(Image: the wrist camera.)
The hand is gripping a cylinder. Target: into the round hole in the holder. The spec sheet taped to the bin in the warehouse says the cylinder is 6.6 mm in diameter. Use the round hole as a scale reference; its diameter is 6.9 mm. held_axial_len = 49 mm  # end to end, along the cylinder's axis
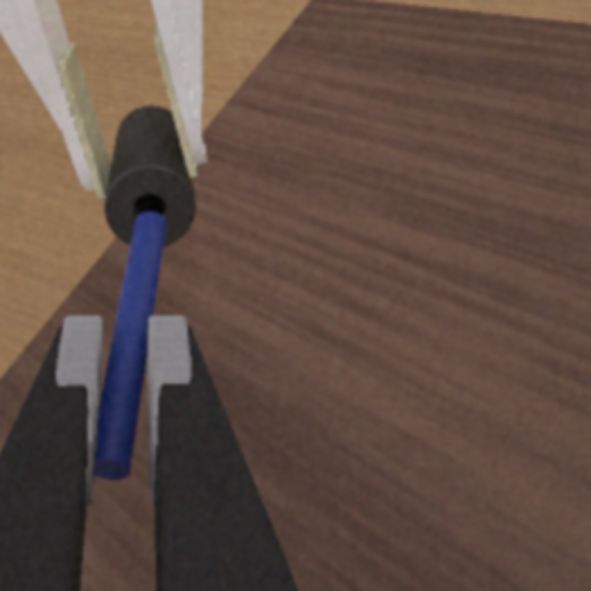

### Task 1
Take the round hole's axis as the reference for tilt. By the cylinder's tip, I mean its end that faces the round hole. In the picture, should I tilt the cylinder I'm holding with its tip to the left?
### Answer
Yes

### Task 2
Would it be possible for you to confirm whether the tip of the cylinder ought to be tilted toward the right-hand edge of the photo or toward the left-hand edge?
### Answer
It ought to be tilted toward the left-hand edge.

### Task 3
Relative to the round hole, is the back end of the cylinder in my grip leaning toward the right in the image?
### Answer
No

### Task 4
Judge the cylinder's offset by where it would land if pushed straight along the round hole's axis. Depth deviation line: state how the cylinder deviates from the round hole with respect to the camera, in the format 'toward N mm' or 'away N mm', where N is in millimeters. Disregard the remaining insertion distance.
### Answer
away 2 mm

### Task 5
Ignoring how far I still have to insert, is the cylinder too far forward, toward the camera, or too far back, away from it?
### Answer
It's too far back.

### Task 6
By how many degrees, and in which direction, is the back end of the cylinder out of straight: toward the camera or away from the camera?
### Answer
20°, away from the camera

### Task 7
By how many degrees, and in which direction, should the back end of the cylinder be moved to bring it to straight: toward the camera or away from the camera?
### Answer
20°, toward the camera
